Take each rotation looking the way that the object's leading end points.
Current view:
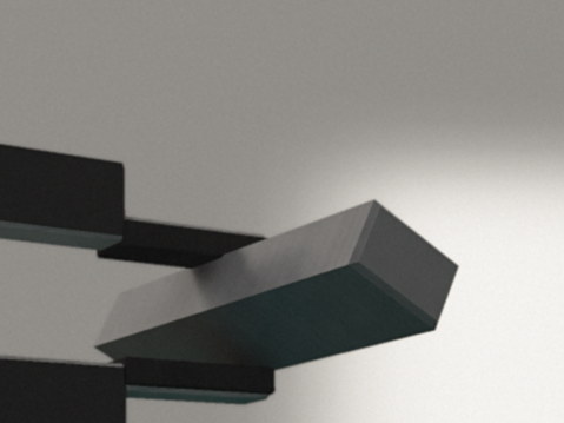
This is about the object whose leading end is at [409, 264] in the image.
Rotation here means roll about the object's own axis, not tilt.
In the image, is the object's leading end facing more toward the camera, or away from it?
toward
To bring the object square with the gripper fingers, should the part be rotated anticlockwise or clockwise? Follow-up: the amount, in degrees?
clockwise, 27.5 deg
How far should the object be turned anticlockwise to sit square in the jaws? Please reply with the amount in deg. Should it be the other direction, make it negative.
-27.5
